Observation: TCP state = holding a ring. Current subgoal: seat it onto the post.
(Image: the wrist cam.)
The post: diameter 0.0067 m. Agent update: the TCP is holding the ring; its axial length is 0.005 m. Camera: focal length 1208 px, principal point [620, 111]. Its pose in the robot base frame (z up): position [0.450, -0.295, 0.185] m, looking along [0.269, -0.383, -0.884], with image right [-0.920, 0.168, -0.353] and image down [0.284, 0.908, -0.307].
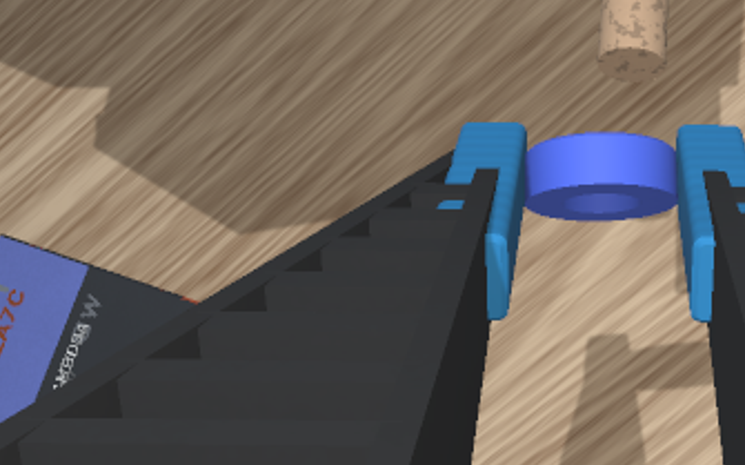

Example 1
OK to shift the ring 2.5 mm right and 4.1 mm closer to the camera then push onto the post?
Not yet. Swing the ring's back end 5° left and 9° closer to the camera, pivoting on its leading end. Then make that move, and slide it straight on.
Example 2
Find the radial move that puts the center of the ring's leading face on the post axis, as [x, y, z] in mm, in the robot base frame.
[-3.9, 0.2, 2.9]
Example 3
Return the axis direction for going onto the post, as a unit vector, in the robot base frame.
[-0.17, -0.97, -0.16]
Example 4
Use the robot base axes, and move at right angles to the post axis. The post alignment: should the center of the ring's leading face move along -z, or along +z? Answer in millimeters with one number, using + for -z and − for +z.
-2.9
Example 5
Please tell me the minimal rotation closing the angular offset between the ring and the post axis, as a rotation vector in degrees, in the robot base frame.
[10, -2, -1]
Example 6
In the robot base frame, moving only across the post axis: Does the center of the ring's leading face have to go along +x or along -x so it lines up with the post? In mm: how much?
-x, 3.9 mm
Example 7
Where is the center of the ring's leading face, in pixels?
[600, 153]
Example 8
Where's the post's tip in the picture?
[631, 65]
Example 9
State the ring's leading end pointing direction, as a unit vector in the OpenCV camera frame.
[-0.03, -0.95, 0.32]
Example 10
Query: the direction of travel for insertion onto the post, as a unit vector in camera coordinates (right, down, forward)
[0.05, -0.88, 0.47]
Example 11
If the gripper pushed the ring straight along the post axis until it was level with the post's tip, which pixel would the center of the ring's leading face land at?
[605, 84]
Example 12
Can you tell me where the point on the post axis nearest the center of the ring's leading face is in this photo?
[627, 136]
